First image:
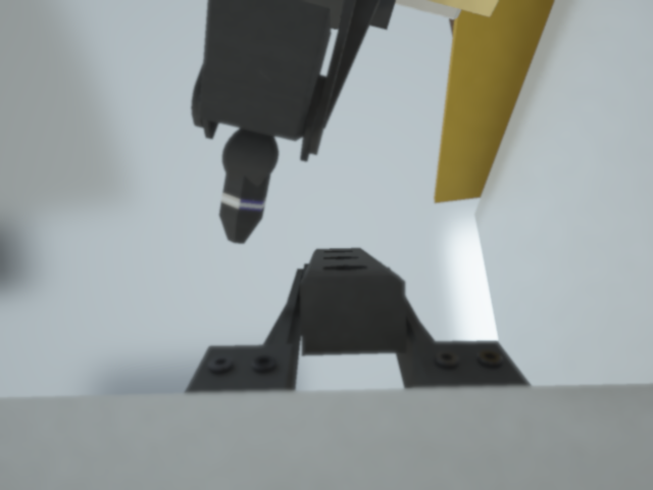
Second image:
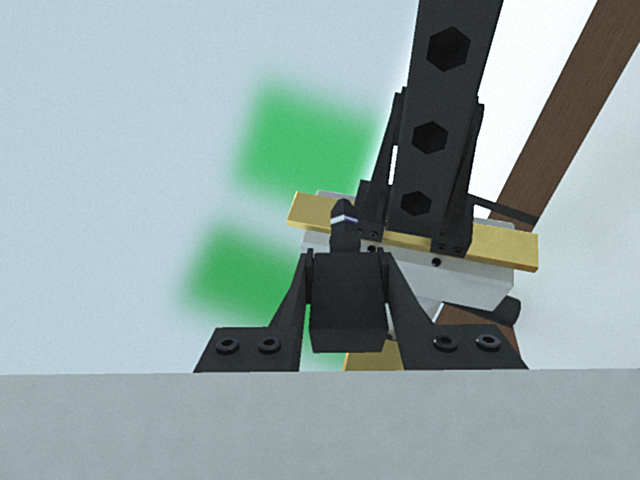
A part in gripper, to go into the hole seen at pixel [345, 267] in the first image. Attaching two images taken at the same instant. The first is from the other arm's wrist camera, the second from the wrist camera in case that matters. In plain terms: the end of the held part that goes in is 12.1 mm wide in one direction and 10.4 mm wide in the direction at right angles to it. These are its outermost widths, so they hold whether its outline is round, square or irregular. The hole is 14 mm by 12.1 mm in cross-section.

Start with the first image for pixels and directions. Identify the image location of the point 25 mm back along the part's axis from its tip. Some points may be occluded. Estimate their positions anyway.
(253, 148)
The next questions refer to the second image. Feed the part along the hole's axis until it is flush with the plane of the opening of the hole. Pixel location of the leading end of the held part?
(347, 190)
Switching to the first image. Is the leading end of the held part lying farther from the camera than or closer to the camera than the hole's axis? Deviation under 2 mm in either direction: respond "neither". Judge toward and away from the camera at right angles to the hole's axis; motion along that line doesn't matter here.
farther
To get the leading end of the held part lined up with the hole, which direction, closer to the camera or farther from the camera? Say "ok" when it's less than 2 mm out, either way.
closer
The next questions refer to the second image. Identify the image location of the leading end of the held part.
(343, 201)
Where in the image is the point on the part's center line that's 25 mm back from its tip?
(344, 255)
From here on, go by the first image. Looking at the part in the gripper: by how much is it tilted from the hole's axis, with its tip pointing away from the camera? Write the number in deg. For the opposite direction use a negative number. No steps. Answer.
16
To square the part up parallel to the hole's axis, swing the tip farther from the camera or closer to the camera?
closer
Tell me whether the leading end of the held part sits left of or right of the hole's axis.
left
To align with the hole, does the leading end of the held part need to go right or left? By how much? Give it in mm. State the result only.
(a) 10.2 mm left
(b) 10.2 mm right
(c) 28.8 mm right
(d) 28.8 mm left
c
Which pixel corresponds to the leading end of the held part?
(237, 240)
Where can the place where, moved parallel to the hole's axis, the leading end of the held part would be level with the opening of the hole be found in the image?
(237, 269)
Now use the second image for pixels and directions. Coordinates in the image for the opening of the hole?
(415, 203)
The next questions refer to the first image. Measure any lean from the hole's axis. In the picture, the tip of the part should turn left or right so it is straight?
right
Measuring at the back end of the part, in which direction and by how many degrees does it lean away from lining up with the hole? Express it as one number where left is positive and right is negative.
-13°
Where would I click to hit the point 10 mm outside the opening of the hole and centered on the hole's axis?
(344, 230)
